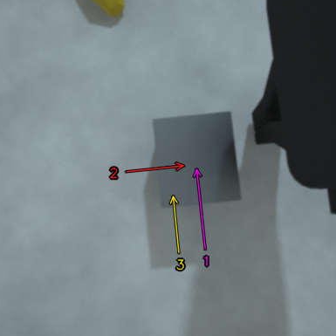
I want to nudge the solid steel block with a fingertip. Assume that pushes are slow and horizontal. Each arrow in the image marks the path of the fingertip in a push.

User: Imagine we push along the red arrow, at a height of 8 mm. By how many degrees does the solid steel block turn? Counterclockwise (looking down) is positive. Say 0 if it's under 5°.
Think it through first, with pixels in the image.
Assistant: The push goes from [126, 171] to [183, 165].
In the image, it goes mostly right.
The center of mass is at [195, 162].
The push's line passes through the center of mass.
Pushing right, through the center of mass, slides it with almost no turn.
Answer: 0
